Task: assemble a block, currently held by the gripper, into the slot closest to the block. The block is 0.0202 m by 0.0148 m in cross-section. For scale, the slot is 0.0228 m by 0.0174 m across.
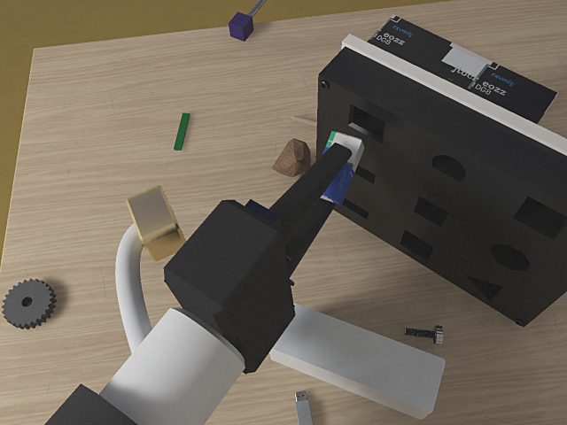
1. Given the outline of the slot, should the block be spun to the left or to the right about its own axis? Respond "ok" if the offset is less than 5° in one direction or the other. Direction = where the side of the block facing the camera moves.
ok

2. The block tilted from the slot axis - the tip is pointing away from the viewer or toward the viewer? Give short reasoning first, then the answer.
If it were straight, the block would be seen about 58° from end-on
It's seen about 75° from end-on
Its rear end leans 75 - 58 = 17° away from the viewer, so its tip points toward the viewer
=> toward

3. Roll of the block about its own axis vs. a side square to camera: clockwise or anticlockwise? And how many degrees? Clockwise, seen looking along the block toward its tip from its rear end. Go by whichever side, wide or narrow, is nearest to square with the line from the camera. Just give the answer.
15° anticlockwise

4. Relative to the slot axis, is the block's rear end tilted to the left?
no
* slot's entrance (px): [366, 124]
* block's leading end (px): [348, 138]
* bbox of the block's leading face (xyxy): [334, 130, 363, 145]
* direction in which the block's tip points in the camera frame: [0.38, -0.92, 0.09]

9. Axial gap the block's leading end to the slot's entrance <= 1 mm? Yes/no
no
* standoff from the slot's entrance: 14.8 mm
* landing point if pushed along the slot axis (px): [361, 123]
